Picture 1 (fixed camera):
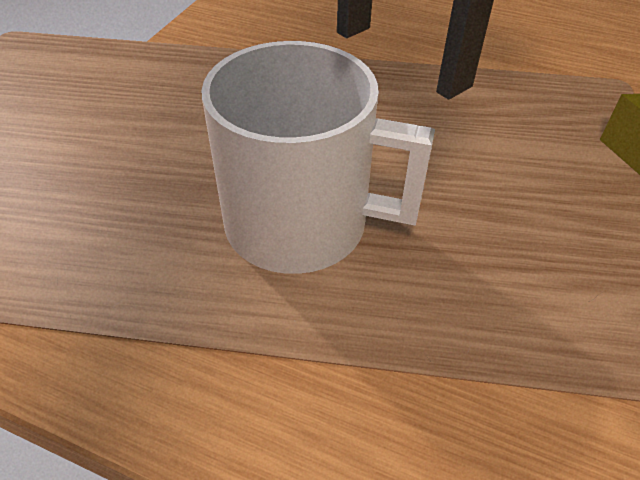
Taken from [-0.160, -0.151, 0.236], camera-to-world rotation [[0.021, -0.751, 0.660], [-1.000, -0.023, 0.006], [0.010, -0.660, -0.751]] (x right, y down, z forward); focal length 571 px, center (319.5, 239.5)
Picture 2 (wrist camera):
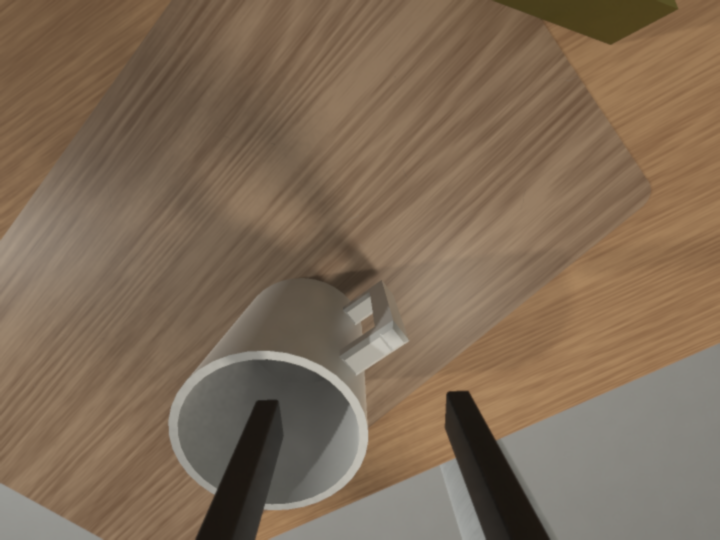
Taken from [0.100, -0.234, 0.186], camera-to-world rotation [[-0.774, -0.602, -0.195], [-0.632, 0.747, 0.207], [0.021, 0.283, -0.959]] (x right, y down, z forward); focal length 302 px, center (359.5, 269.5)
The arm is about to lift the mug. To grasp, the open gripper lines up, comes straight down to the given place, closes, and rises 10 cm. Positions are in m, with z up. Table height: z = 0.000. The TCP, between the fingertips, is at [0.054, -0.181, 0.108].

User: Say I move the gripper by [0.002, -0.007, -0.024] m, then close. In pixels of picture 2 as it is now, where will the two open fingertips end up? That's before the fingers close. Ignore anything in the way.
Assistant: [302, 356] and [435, 350]

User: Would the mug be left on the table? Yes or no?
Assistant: Yes
